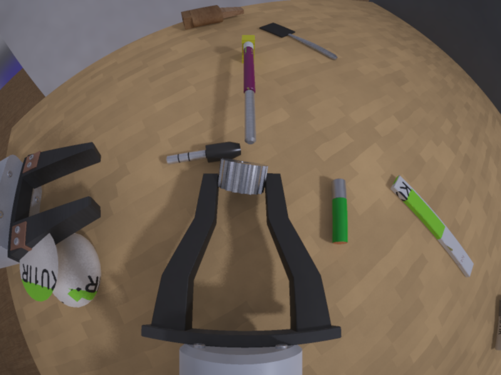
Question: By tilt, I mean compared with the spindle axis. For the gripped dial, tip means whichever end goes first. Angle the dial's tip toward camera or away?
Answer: away
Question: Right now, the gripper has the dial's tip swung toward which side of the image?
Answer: Right
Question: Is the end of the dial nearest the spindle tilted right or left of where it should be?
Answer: right
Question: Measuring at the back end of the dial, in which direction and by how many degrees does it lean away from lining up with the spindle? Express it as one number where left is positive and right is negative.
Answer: +9°
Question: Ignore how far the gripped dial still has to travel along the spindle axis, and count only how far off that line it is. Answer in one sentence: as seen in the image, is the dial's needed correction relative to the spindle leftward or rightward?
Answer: Its needed correction is rightward.
